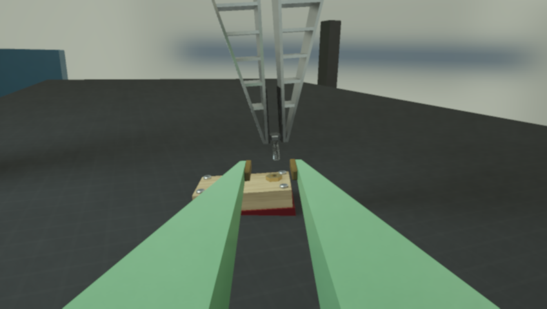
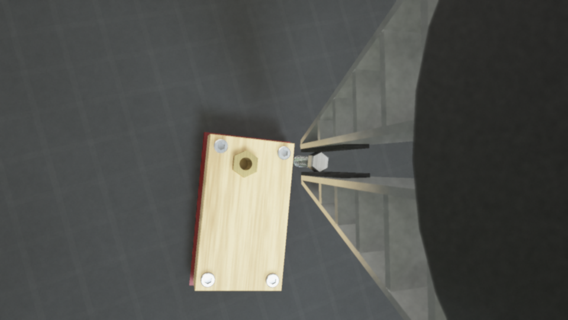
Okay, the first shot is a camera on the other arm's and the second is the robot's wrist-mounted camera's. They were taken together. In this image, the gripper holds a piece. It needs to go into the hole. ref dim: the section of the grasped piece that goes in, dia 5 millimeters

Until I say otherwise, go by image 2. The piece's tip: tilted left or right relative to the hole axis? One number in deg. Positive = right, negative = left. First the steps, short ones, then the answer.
Tip at [298, 161]
10 mm back along its center line: [308, 161]
If it were straight, that would be at [305, 160]
The difference has a component of 3.4 px right
At about 2.23 px/mm, that's 3.4 / 2.23 = 1.5 mm
Its back end leans asin(1.5 / 10) = 9° that way, so its tip points left
Answer: -9

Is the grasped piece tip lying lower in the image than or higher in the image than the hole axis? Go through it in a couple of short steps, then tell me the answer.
Tip at [298, 161], hole at [245, 163]
Gap along the axis ≈ 19.6 mm
Pushed straight in, it lands at [285, 161]
Its miss has a component of 2.4 px up in the image
Scale that way ≈ 2.04 px/mm
Offset = 2.4 / 2.04 = 1.2 mm
Answer: Higher

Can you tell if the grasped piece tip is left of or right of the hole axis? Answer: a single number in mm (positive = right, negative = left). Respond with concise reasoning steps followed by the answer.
Tip at [298, 161], hole at [245, 163]
Gap along the axis ≈ 19.6 mm
Pushed straight in, it lands at [285, 161]
Its miss has a component of 40.0 px right
Scale that way ≈ 1.99 px/mm
Offset = 40.0 / 1.99 = 20.1 mm
Answer: 20.1

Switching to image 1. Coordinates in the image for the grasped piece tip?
[276, 159]

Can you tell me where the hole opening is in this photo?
[273, 175]

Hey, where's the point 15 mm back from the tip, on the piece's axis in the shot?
[275, 140]

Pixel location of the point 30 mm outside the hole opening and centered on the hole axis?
[271, 139]

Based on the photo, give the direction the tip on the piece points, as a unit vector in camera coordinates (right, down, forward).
[0.07, 0.91, 0.42]

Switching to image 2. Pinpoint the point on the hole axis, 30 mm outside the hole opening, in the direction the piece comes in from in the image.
[259, 163]

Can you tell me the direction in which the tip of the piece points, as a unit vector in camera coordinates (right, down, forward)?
[-0.43, -0.01, 0.90]

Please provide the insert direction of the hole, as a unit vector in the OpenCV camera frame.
[-0.29, 0.02, 0.96]

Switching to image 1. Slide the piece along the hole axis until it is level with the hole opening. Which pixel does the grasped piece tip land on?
[278, 183]
